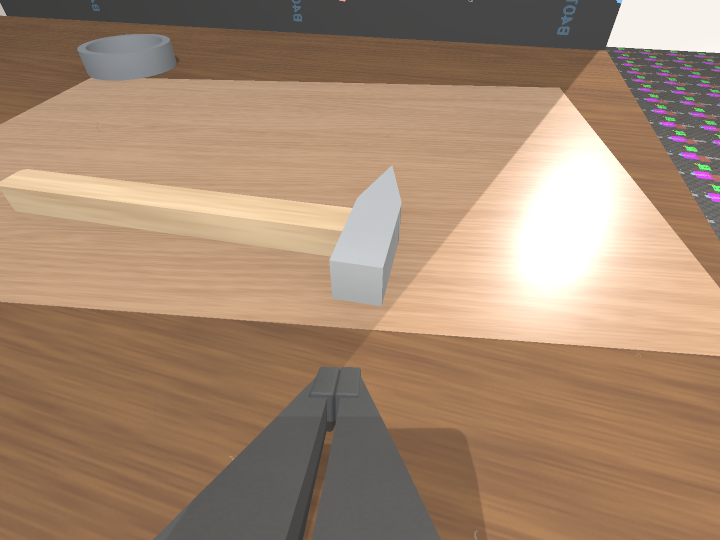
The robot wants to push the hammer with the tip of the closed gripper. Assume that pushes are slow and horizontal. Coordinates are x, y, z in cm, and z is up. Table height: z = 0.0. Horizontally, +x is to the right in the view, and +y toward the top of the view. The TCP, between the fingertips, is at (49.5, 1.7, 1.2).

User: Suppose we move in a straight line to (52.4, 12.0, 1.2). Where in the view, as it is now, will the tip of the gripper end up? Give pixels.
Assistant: (404, 209)

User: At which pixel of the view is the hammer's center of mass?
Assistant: (343, 231)

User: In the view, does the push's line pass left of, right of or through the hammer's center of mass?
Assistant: Right of it

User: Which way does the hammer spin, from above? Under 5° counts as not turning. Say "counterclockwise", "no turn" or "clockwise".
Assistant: counterclockwise
